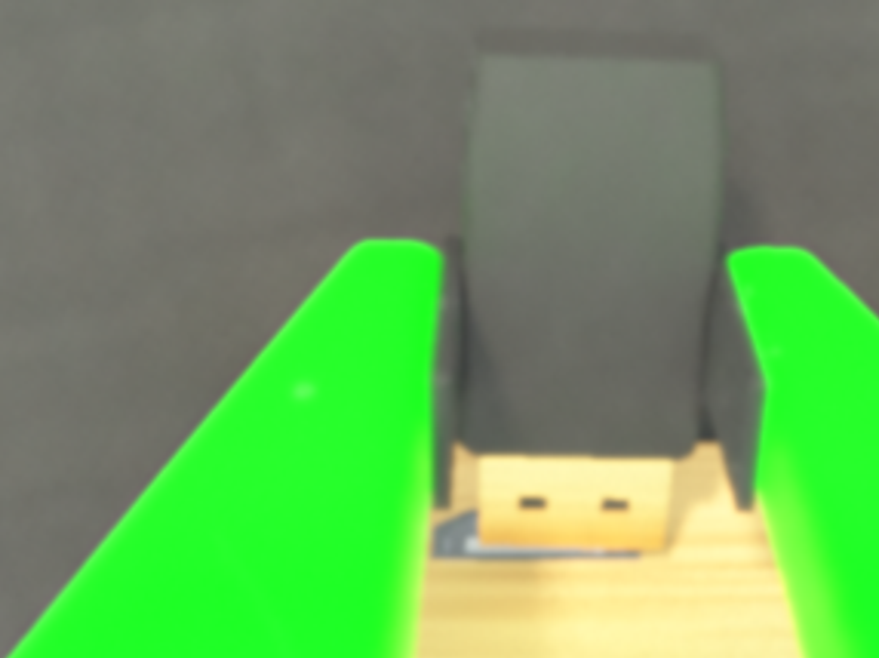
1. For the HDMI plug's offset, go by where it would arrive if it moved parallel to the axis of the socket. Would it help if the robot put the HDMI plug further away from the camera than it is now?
Yes

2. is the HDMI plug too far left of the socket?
no

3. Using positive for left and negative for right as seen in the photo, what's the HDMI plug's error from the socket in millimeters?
-2.8 mm

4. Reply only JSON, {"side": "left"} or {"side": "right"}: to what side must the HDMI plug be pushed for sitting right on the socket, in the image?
{"side": "left"}
